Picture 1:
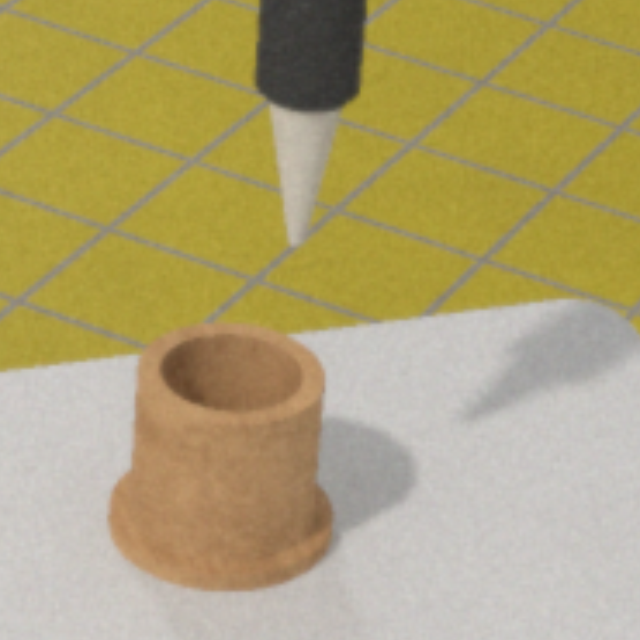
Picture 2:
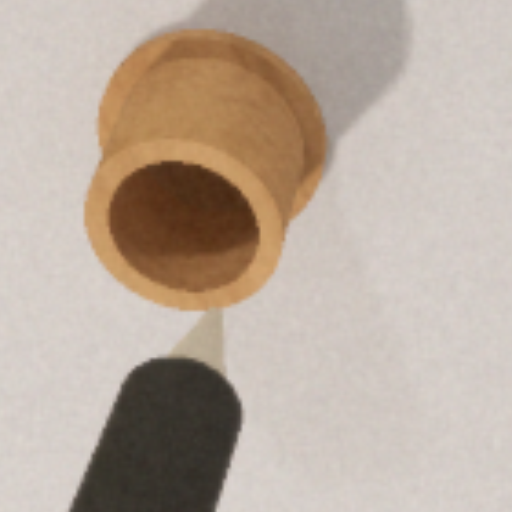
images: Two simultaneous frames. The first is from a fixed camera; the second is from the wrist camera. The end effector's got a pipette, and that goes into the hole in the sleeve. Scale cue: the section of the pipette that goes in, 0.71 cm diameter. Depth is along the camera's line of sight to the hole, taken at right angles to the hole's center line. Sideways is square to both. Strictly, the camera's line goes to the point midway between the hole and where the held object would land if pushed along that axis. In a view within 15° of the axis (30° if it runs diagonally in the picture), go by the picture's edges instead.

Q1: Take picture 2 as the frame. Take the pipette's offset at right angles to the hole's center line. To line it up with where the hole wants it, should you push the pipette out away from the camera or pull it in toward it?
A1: Push out
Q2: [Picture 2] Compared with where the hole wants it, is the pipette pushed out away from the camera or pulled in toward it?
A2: Pulled in
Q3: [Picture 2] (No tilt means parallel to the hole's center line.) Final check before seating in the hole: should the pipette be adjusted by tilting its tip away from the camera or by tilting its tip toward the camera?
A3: It should be adjusted by tilting its tip 5° toward the camera.
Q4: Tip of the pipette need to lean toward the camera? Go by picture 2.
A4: Yes
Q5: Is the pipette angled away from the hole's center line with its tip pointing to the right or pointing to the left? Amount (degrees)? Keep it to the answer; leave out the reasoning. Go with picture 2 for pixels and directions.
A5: 2° right
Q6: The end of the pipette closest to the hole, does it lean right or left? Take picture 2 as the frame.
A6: It leans right.
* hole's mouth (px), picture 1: [231, 372]
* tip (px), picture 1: [296, 242]
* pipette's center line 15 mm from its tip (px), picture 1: [306, 96]
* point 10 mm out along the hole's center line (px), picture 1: [238, 283]
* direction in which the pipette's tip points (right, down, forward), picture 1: [-0.10, 0.89, 0.45]
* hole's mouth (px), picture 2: [183, 228]
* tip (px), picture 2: [215, 314]
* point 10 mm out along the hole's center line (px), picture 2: [164, 287]
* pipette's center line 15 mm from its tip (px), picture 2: [183, 403]
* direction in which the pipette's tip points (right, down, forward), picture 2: [0.00, -0.58, 0.81]
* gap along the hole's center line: 15 mm
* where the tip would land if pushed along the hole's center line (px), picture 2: [240, 226]
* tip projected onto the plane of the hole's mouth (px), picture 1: [285, 373]
